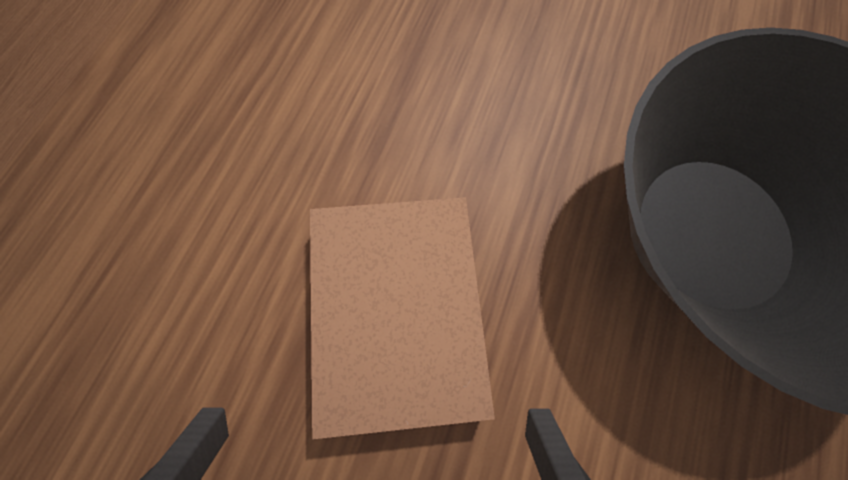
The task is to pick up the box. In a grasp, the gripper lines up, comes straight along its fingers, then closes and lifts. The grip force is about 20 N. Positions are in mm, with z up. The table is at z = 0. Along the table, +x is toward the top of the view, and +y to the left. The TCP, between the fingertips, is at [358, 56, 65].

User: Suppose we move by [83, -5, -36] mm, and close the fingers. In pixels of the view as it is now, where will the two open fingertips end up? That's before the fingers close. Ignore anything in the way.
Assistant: [304, 205] and [498, 209]

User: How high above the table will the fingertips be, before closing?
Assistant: 29 mm

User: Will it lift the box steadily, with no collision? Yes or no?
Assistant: No
